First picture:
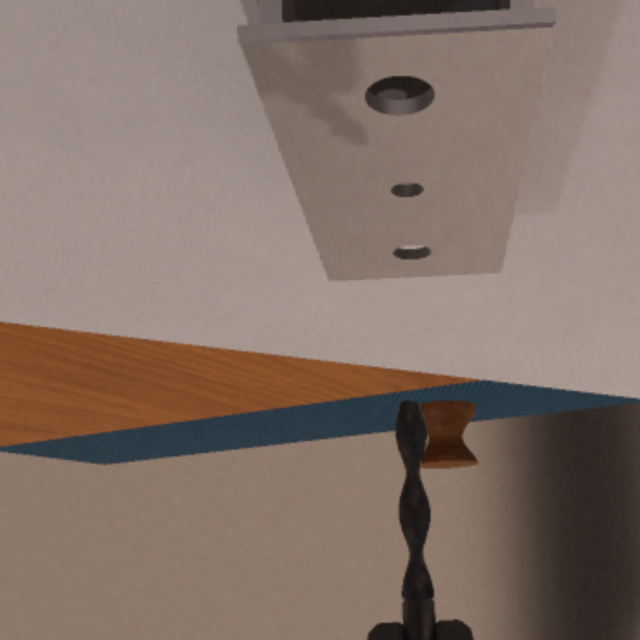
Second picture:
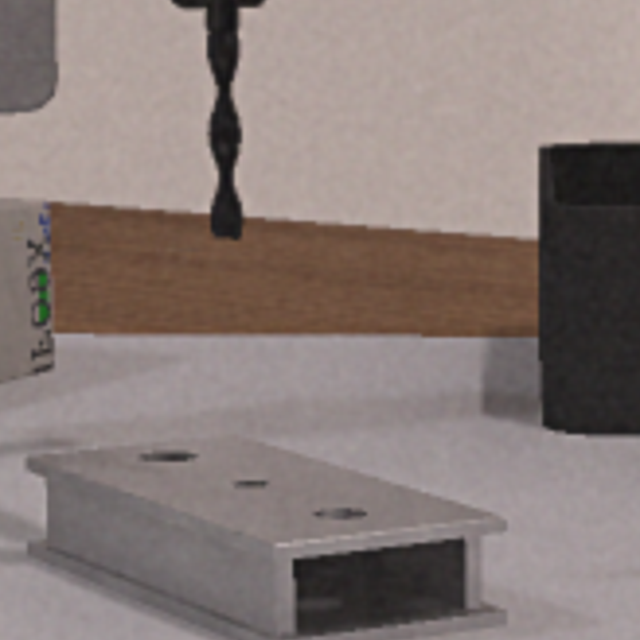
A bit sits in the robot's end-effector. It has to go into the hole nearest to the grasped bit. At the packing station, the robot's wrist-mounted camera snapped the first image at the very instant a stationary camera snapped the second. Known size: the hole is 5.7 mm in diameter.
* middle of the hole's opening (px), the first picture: [407, 190]
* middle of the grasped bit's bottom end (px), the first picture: [409, 402]
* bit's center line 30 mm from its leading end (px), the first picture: [417, 589]
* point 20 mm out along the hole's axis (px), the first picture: [412, 302]
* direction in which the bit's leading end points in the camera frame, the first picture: [-0.04, -0.99, 0.11]
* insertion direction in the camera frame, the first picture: [-0.04, -0.99, 0.11]
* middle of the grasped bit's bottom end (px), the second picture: [227, 238]
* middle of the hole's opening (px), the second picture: [250, 484]
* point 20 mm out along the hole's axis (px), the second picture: [248, 357]
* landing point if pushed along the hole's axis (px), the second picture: [232, 480]
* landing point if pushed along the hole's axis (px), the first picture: [400, 178]
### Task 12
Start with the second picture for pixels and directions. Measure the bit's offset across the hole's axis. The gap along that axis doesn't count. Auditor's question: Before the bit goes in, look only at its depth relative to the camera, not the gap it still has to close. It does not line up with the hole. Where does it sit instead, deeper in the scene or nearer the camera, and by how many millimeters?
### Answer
Deeper in the scene, 3 mm
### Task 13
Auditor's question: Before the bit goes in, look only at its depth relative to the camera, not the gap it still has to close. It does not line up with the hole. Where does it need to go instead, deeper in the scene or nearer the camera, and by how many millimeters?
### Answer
Nearer the camera, 3 mm
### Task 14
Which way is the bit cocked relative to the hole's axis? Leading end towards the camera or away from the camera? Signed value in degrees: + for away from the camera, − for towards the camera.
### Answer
0.0
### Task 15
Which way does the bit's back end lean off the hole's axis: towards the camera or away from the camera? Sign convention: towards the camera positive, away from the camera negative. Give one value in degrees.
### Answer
0.0
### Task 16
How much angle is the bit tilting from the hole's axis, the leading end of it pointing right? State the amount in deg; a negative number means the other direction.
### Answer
0.0
